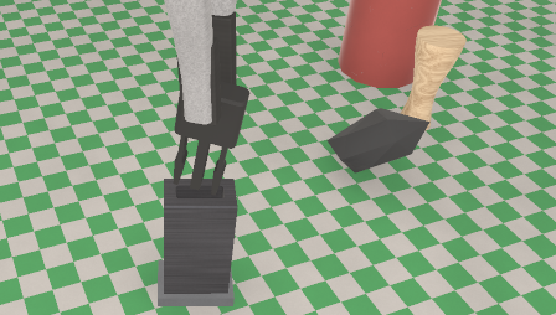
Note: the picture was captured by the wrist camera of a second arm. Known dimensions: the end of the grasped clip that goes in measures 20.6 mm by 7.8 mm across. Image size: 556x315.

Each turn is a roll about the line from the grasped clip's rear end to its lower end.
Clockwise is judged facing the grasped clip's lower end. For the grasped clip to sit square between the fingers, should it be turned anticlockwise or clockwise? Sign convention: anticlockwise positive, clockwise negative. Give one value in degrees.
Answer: 6

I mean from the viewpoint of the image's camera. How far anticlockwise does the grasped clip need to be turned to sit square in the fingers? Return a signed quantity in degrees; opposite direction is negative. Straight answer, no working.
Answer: -6
